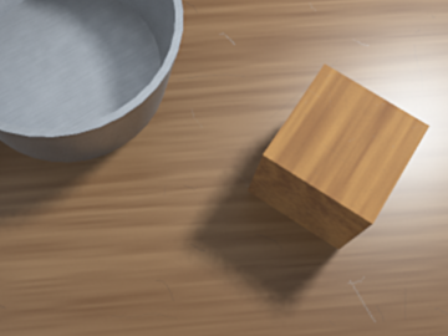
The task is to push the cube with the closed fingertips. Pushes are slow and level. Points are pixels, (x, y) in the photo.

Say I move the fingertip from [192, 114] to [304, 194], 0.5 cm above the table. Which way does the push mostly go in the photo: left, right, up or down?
right

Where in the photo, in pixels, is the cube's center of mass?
[332, 160]

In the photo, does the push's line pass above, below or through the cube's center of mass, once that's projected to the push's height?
Below it

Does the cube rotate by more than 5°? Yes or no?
Yes
